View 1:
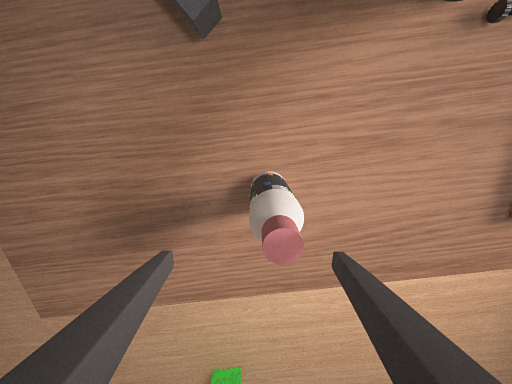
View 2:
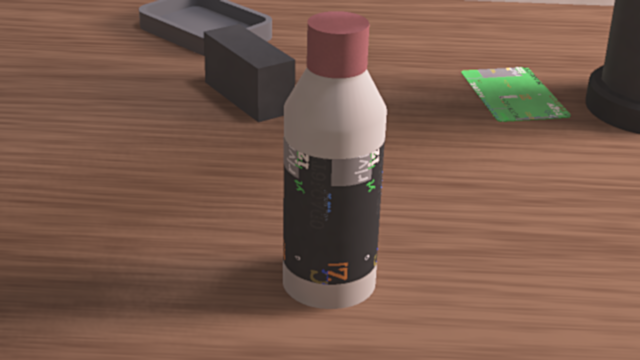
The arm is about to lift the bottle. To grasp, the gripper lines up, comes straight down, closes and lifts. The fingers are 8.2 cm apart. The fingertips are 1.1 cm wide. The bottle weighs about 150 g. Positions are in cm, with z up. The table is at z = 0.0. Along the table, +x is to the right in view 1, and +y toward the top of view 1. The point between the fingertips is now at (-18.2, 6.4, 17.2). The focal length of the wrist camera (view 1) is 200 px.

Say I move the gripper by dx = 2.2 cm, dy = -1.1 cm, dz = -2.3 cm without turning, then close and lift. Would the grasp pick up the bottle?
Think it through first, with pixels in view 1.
Open fingertips: (224, 250) and (351, 251)
Their height above the table: 14.9 cm
Way in: clear.
Between the pads: nothing. They close 0.6 cm short of it.
Answer: No
